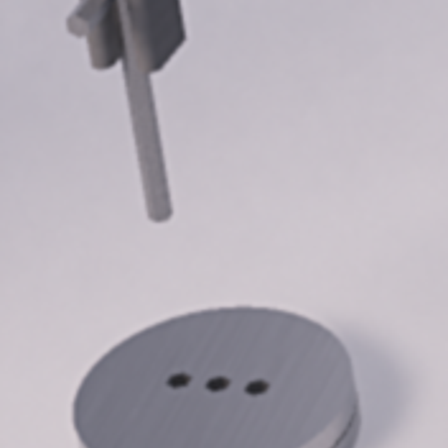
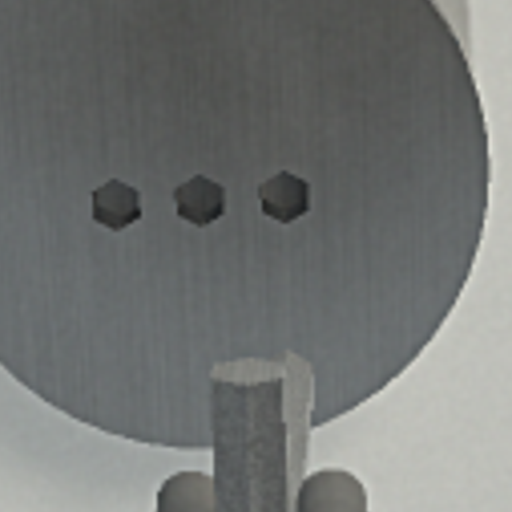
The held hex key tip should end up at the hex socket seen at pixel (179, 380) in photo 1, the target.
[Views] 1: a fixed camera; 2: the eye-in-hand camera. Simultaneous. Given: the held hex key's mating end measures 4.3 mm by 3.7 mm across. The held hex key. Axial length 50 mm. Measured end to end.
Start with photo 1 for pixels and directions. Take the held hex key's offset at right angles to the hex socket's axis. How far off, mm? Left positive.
-2.8 mm
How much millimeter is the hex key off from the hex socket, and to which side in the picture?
2.8 mm to the right
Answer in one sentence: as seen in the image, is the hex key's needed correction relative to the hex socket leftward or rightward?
Its needed correction is leftward.
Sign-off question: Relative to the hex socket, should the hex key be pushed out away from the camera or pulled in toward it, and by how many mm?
In toward the camera, 4.9 mm
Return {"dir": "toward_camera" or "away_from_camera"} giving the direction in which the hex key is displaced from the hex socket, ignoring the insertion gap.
{"dir": "away_from_camera"}
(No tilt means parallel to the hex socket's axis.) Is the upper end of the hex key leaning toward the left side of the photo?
No
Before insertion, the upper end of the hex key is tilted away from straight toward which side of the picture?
Right
